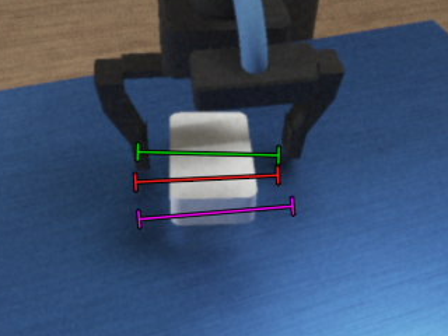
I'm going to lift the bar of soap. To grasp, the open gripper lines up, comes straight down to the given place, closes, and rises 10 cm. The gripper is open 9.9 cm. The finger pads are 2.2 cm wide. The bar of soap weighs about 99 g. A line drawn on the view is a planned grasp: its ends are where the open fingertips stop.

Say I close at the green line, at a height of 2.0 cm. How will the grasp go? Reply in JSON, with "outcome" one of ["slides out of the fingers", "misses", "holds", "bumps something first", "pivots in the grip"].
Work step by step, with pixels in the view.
Open fingertips: [137, 151] and [278, 155]
Way in: clear.
The fingers overlap it by 0.6 cm from their tips.
Width at the pads: 5.7 cm
Once gripped, the pads press on it head-on.
Weight: about 99 g
Center of mass: [210, 165], 0.5 cm horizontally from the middle of where it's gripped
The pads can hold that.
Answer: {"outcome": "holds"}
